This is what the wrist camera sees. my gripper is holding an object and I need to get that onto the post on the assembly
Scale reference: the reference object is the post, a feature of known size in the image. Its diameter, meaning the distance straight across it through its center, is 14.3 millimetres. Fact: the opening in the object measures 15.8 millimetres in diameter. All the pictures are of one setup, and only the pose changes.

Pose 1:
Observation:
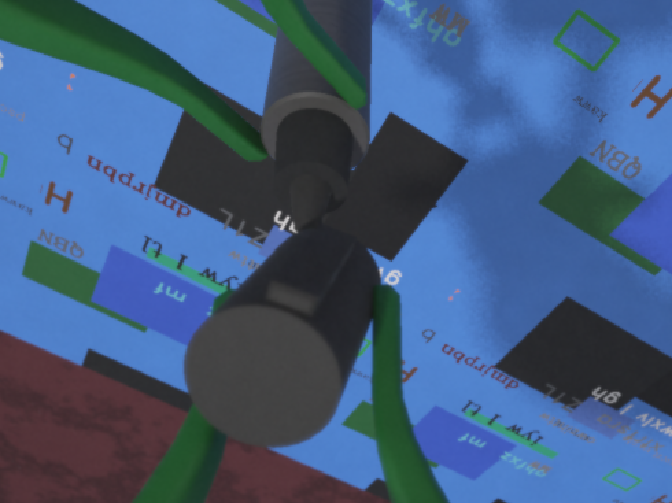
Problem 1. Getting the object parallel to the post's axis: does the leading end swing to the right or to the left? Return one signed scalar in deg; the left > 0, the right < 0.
12.0
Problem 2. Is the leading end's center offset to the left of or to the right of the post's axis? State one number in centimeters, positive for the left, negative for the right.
-0.36
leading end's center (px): (325,282)
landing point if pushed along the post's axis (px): (328,231)
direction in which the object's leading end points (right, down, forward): [0.07, -0.35, 0.93]

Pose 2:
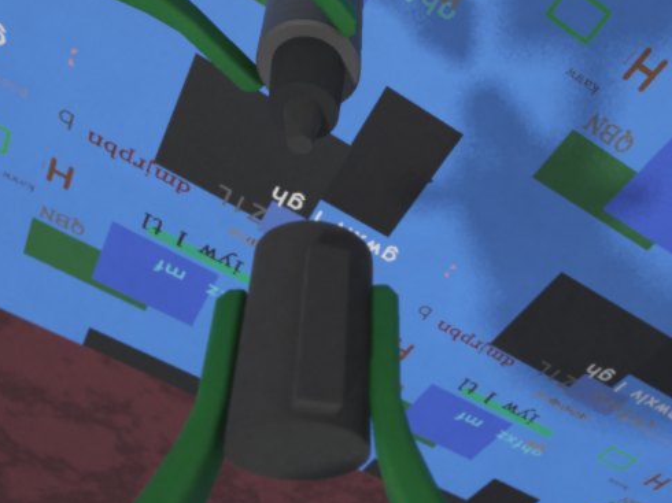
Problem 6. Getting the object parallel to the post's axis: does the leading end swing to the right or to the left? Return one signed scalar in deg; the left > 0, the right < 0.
0.0
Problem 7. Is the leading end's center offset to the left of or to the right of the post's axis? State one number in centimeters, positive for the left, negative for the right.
-0.41
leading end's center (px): (314,259)
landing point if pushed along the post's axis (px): (323,153)
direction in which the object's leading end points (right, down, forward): [-0.05, -0.79, 0.61]

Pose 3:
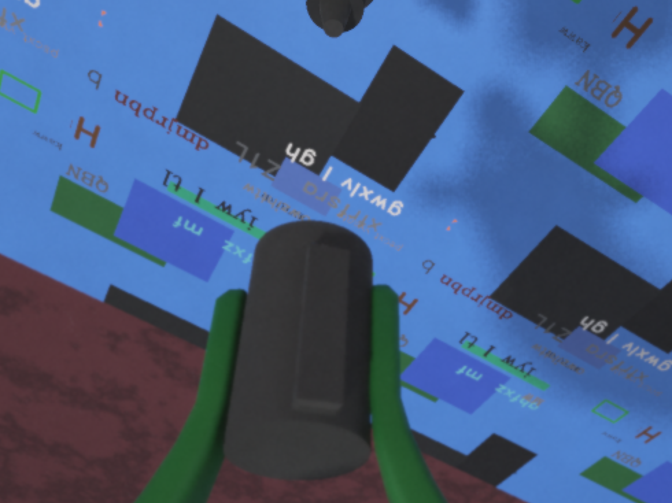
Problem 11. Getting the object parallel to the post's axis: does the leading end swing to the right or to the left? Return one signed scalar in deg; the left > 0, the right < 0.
0.0
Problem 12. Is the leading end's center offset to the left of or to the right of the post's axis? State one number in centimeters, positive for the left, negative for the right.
0.00
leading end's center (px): (314,259)
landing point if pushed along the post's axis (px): (333,28)
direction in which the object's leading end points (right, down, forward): [-0.05, -0.79, 0.61]

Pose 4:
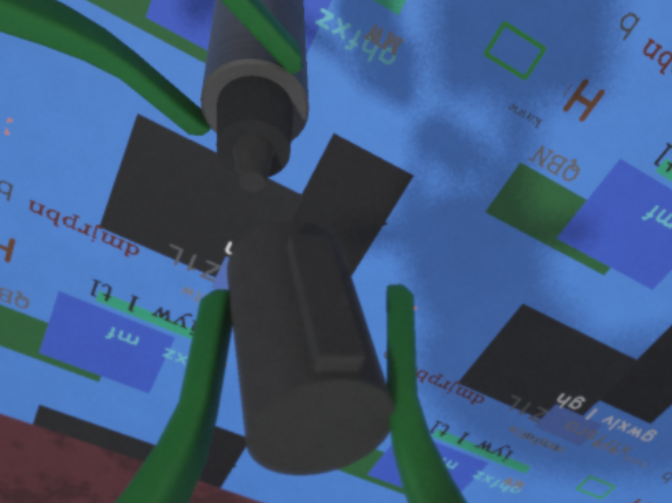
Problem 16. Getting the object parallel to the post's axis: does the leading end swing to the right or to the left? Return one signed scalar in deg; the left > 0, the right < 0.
-7.1
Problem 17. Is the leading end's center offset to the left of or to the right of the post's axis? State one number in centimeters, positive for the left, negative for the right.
-0.58
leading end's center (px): (287,267)
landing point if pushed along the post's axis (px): (286,190)
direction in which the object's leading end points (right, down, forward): [-0.29, -0.64, 0.71]

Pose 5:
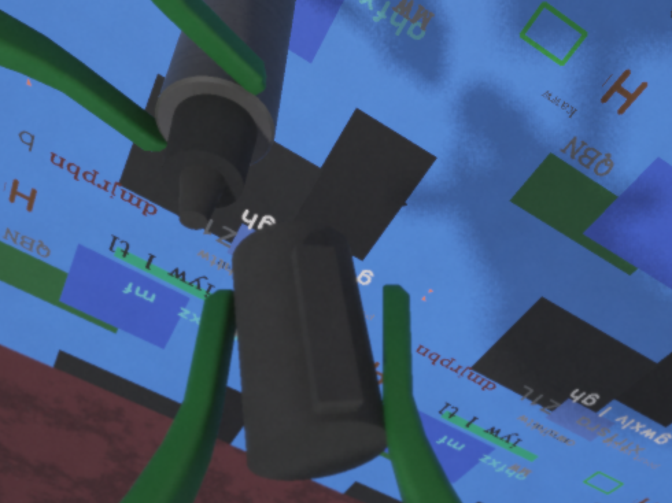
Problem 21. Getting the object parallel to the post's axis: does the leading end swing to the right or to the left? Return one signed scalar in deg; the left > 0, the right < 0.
-11.1
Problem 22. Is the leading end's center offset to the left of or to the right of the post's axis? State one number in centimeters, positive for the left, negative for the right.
-1.54
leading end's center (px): (292,258)
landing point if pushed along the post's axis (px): (295,230)
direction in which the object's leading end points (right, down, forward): [-0.23, -0.80, 0.55]

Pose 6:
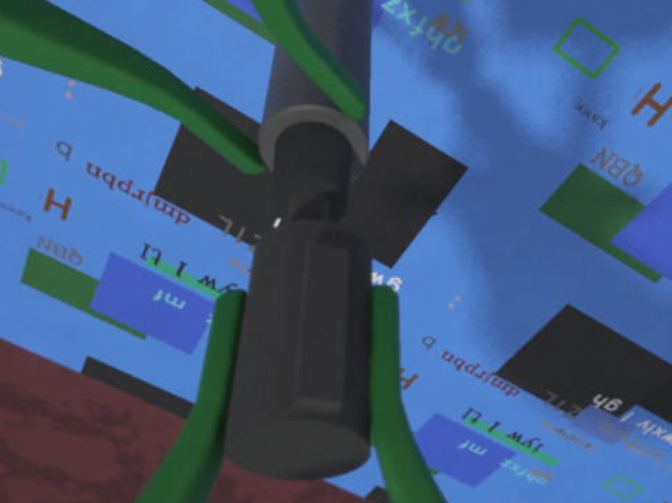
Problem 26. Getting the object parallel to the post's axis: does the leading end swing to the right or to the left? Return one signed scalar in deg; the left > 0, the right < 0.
-0.3
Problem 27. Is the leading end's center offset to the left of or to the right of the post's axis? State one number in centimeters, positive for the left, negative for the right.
-0.16
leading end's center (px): (313,259)
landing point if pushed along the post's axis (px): (316,229)
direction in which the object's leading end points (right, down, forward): [-0.05, -0.79, 0.61]

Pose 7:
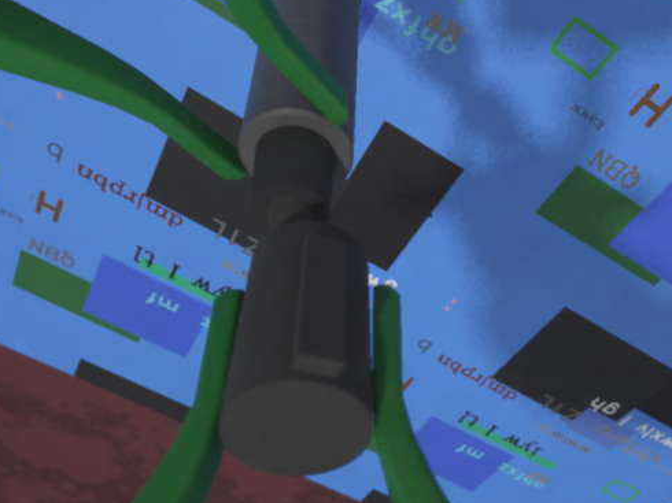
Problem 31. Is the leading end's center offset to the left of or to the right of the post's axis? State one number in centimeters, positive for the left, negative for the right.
-0.42
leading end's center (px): (310,267)
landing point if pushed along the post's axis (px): (311,254)
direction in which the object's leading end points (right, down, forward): [-0.09, -0.64, 0.76]

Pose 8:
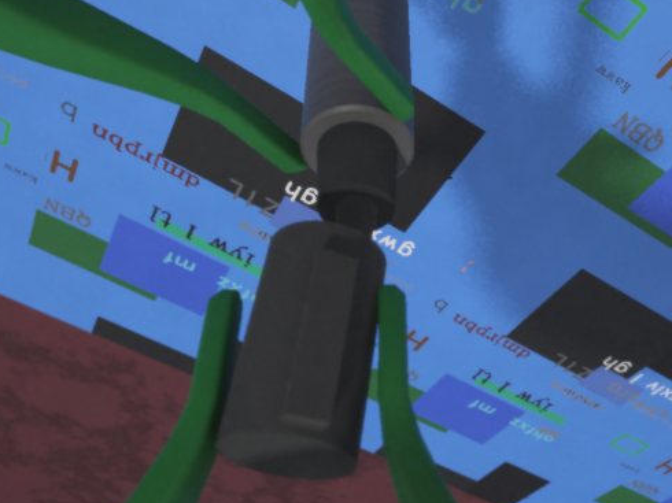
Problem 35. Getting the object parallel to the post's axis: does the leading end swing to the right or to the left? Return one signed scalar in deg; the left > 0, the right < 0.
7.1
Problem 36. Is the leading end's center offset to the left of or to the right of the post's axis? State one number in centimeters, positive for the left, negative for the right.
0.41
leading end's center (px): (328,256)
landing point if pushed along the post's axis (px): (329,243)
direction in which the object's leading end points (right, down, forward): [0.08, -0.84, 0.54]
